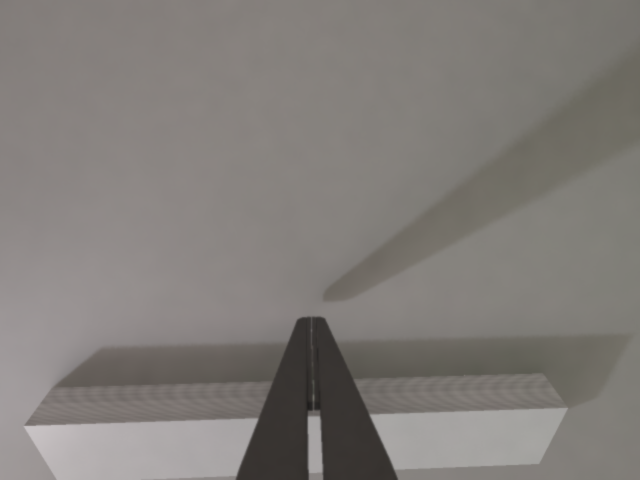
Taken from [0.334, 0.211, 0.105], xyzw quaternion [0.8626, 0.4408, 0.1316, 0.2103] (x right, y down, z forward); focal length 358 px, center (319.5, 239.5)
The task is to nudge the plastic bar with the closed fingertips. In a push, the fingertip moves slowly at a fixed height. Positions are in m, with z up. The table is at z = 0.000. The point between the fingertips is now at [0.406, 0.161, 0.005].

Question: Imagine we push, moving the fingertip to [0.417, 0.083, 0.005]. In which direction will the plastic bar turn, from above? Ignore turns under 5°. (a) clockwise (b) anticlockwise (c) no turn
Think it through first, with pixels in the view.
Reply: The push goes from [311, 320] to [179, 422].
In the view, it goes mostly left.
The center of mass is at [304, 427]. Projected to the push's height, it's at [304, 419].
The push's line passes above the center of mass.
Pushing left, above the center of mass, turns it counterclockwise.
Answer: b
